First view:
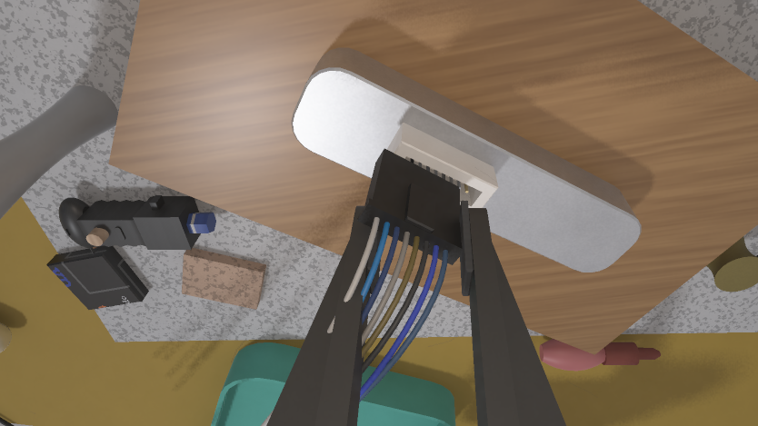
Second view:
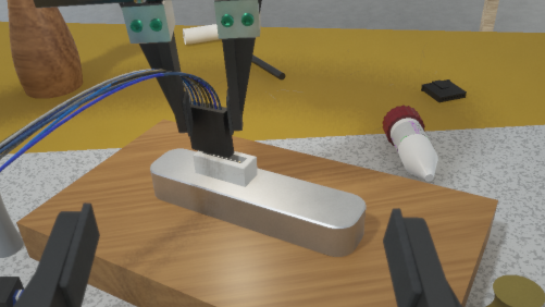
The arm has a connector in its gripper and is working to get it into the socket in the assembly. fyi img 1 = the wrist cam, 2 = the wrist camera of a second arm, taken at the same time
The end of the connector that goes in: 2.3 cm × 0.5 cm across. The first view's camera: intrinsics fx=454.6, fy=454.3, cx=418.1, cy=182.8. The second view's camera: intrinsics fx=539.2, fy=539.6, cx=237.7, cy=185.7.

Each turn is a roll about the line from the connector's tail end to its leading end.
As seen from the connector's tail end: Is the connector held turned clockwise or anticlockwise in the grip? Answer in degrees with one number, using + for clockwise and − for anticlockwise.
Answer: 29
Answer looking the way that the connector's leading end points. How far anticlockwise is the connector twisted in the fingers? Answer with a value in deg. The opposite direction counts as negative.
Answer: -29
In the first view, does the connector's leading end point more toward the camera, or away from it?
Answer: Away
